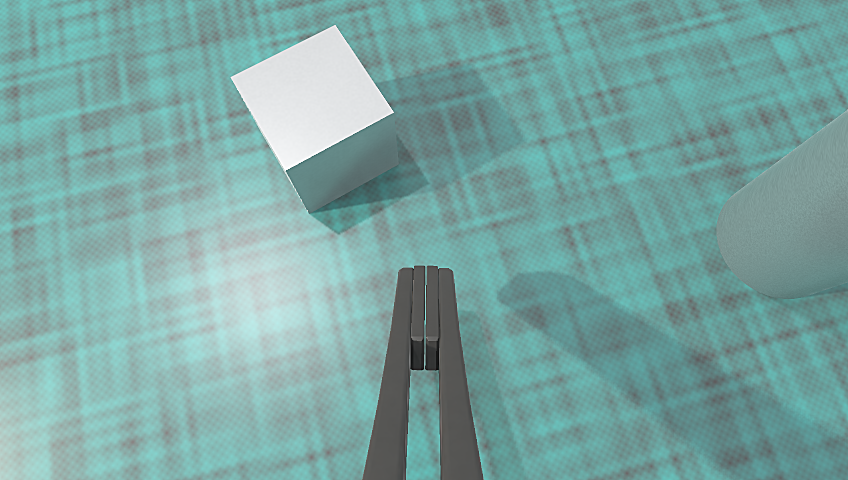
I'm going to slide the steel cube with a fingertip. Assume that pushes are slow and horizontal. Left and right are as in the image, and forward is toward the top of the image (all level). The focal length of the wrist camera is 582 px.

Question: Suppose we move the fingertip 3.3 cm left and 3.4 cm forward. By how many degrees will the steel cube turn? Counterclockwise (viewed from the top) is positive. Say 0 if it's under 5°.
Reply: -45

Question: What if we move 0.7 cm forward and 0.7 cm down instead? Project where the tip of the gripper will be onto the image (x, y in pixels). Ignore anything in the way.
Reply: [425, 254]
